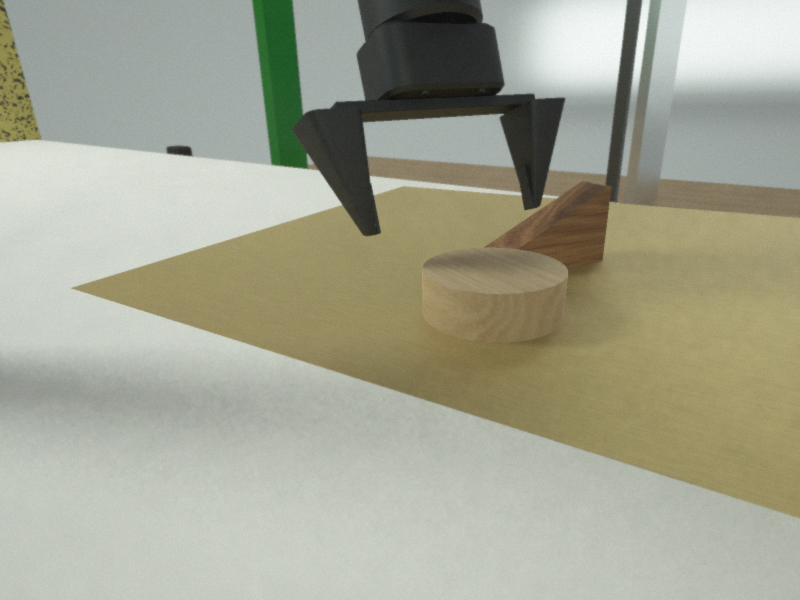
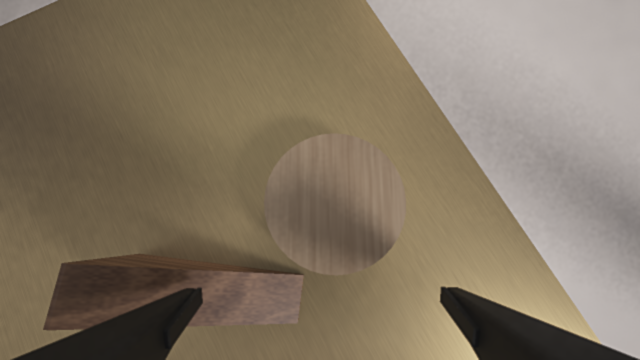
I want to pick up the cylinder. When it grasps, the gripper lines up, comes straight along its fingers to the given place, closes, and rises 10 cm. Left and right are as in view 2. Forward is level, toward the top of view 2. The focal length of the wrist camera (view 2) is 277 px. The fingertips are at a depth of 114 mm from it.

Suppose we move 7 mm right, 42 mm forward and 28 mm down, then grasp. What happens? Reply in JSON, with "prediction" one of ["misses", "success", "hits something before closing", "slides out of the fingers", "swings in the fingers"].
{"prediction": "success"}

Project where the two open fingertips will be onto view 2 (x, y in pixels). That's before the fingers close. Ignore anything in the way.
(244, 199) and (425, 198)

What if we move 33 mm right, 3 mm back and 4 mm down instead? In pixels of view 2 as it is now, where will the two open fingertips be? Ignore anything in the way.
(285, 299) and (515, 298)

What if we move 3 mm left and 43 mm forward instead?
(204, 190) and (425, 189)
